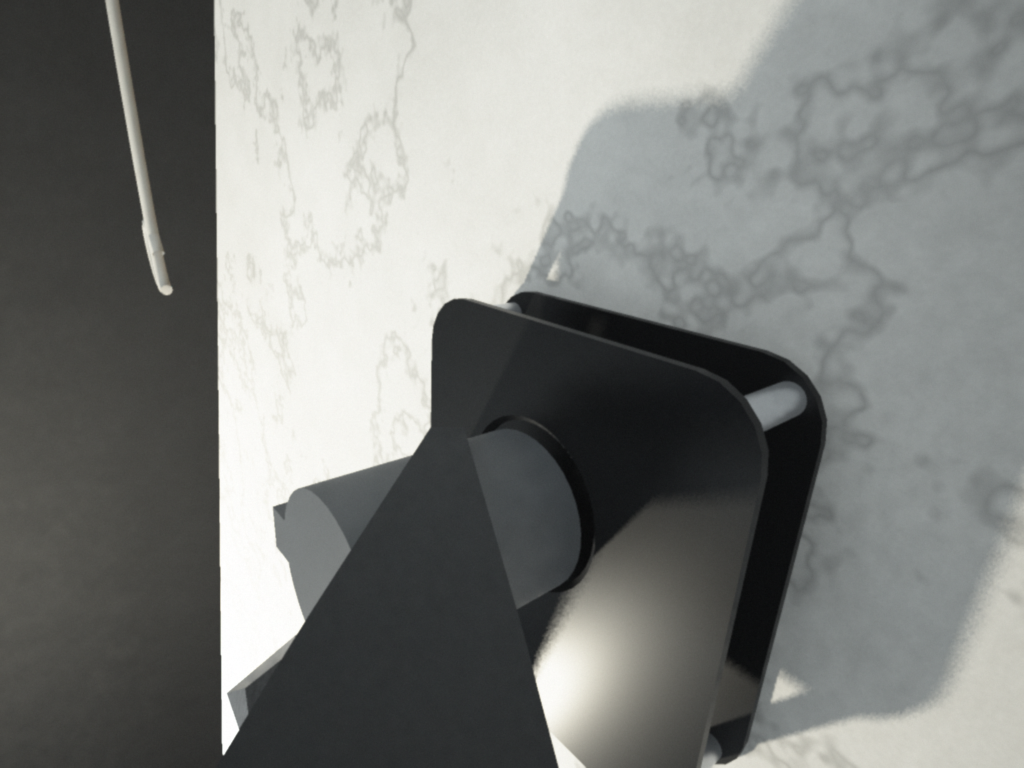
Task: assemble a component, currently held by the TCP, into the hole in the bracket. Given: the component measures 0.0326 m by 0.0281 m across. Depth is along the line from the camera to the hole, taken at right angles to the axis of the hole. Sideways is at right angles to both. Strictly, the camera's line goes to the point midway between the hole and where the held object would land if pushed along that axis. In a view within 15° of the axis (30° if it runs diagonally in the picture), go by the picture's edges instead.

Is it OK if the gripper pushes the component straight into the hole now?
Yes. It's lined up and straight, so slide it straight in.
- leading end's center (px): [520, 508]
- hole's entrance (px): [526, 503]
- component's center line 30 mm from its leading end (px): [359, 575]
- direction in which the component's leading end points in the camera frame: [0.75, -0.18, 0.64]
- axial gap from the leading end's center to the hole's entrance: 1.6 mm
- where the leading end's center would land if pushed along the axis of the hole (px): [527, 505]
